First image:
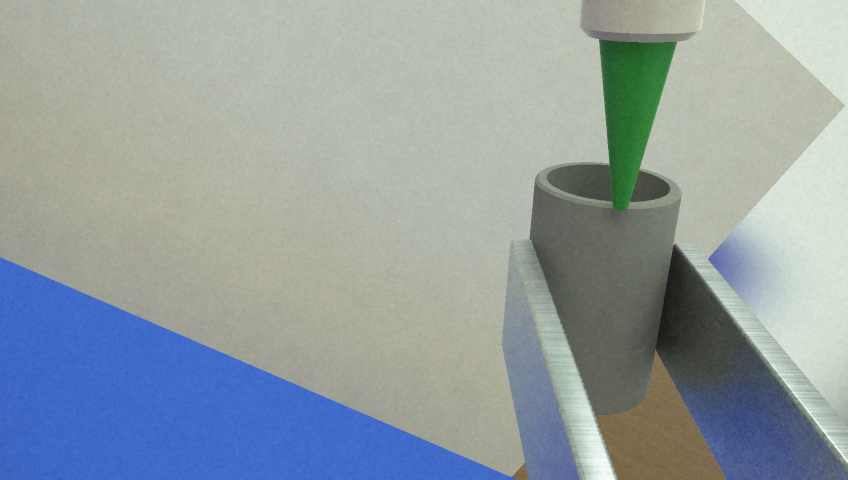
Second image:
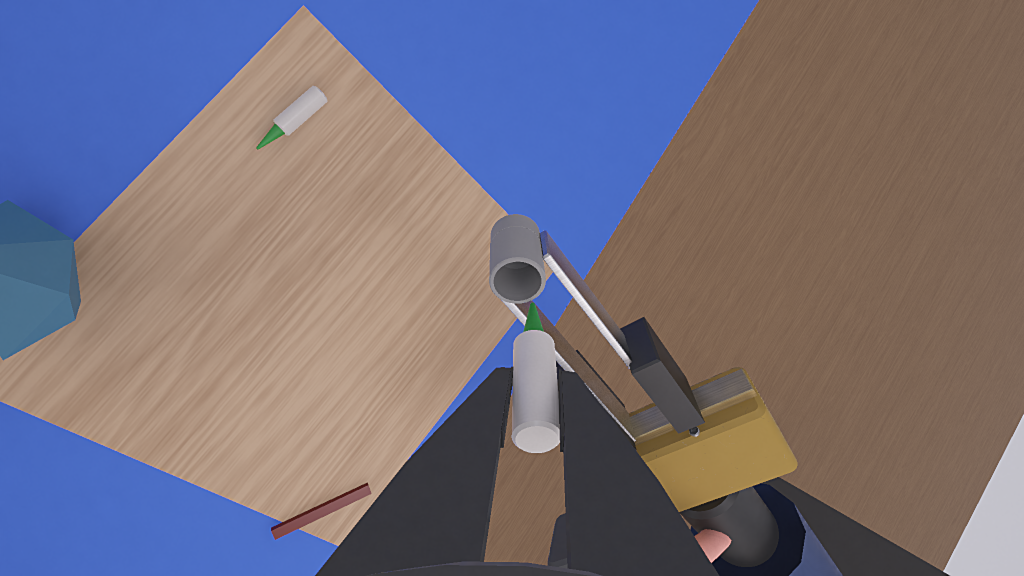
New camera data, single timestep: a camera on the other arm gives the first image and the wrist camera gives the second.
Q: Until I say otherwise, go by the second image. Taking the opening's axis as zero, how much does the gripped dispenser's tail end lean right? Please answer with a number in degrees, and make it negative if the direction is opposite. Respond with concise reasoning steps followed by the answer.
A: Tip at (532, 304)
50 mm back along its center line: (536, 414)
If it were straight, that would be at (542, 414)
The difference has a component of 6.1 px left
At about 3.59 px/mm, that's 6.1 / 3.59 = 1.7 mm
Its tail end leans asin(1.7 / 50) = 2° that way, so its tip points right
Answer: -2

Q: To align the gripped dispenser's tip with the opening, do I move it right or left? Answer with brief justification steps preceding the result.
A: Tip at (532, 304), opening at (517, 281)
Gap along the axis ≈ 0.2 mm
Pushed straight in, it lands at (532, 304)
Its miss has a component of 13.4 px right
Scale that way ≈ 2.83 px/mm
Offset = 13.4 / 2.83 = 4.7 mm
Answer: left

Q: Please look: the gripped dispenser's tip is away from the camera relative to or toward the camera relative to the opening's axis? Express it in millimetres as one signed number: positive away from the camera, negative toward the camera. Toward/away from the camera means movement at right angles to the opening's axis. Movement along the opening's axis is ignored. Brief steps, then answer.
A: The second image: tip at (532, 304), opening at (517, 281)
The first image: tip at (620, 208), opening at (607, 181)
Let g be the gap along the axis, d the offset away from the second image's camera, and s the offset to the right in the second image
s ≈ 4.7 mm
In the second image it looks 8.4 mm out along the axis: 0.58 g + 0.82 d - 0.02 s = 8.4
In the first image it looks -3.1 mm out along the axis: 0.96 g - 0.28 d - 0.07 s = -3.1
Solving: g = 0.1 mm, d = 10.3 mm
Answer: 10.3

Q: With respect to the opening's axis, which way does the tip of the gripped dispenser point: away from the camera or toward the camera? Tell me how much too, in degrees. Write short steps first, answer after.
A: Tip at (532, 304)
50 mm back along its center line: (536, 414)
If it were straight, that would be at (542, 414)
The difference has a component of 0.1 px toward the camera
At about 2.37 px/mm, that's 0.1 / 2.37 = 0.0 mm
Its tail end leans asin(0.0 / 50) = 0° that way
Answer: 0°

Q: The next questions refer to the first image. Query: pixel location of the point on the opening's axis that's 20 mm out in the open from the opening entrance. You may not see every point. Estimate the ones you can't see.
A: (626, 32)

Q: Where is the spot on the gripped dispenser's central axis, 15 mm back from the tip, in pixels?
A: (632, 86)

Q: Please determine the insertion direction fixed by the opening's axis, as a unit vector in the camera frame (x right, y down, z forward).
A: [-0.03, 0.92, 0.38]

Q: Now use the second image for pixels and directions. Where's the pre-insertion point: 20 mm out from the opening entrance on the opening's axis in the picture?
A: (519, 318)

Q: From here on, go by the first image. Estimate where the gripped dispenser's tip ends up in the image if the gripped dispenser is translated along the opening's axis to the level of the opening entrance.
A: (620, 209)
